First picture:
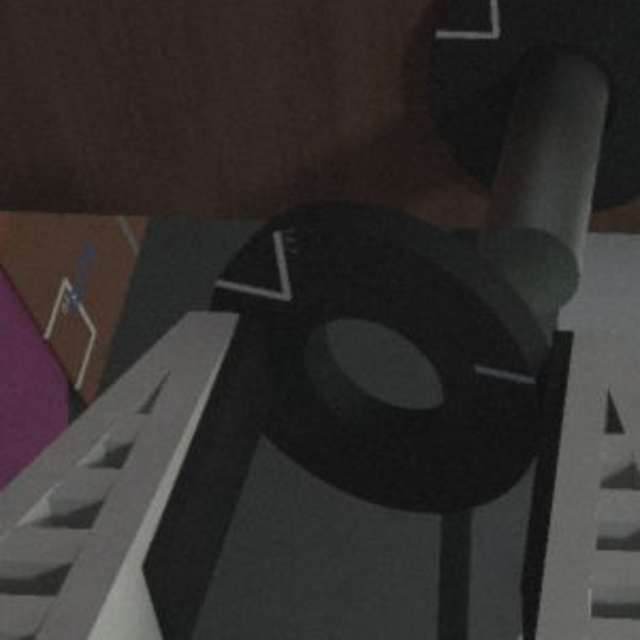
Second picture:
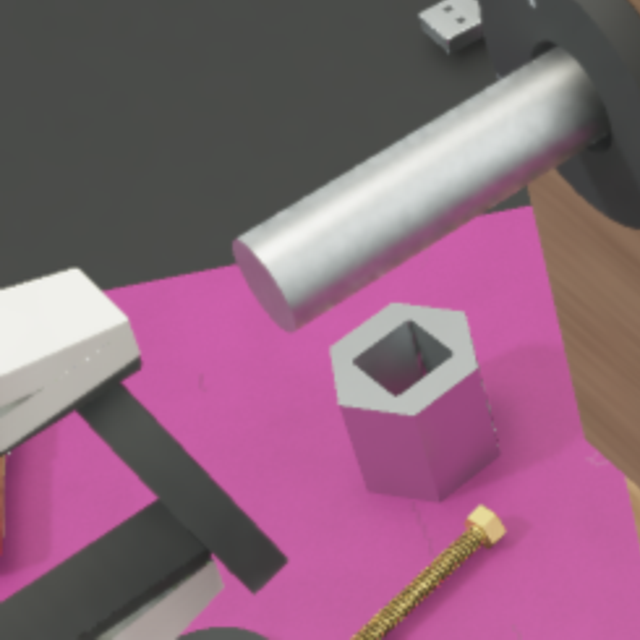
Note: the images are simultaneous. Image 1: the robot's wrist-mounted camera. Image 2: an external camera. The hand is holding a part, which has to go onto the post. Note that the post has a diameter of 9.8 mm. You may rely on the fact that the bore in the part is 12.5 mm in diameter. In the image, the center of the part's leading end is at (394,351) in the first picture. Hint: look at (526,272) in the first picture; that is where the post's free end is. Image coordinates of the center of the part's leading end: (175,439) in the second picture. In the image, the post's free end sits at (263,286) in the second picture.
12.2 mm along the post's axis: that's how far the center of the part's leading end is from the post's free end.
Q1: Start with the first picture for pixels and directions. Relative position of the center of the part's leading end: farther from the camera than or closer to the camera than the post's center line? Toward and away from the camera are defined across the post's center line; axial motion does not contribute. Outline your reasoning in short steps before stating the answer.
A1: The first picture: leading end at (394,351), post at (526,272)
The second picture: leading end at (175,439), post at (263,286)
Let g be the gap along the axis, d the offset away from the first picture's camera, and s the offset to the right in the first picture
s ≈ -9.5 mm
In the first picture it looks 8.9 mm out along the axis: 0.57 g + 0.82 d + 0.05 s = 8.9
In the second picture it looks 13.4 mm out along the axis: 0.97 g - 0.12 d - 0.2 s = 13.4
Solving: g = 12.2 mm, d = 2.9 mm
Answer: Farther

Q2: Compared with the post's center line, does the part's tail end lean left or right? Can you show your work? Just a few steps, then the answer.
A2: Leading end at (394,351)
10 mm back along its center line: (342,423)
If it were straight, that would be at (371,425)
The difference has a component of 29.1 px left
At about 12.71 px/mm, that's 29.1 / 12.71 = 2.3 mm
Its tail end leans asin(2.3 / 10) = 13° that way, so its leading end points right
Answer: Left

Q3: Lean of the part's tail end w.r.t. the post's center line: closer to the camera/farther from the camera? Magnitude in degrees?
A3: Farther, 5 degrees

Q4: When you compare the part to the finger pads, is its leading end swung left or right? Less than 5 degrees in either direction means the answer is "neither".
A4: Right
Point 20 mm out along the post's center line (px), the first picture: (498,409)
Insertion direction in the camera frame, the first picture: [0.03, -0.65, 0.76]
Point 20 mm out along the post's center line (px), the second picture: (60,412)
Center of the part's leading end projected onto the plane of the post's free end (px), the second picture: (291,364)
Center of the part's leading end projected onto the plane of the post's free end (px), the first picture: (418,272)

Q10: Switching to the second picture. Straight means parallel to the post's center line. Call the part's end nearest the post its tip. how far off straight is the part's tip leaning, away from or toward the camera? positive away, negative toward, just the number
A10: -9°

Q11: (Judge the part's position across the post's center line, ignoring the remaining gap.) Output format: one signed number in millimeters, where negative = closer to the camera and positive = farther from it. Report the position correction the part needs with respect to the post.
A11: -6.8

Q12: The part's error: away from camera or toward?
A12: Away from the camera.
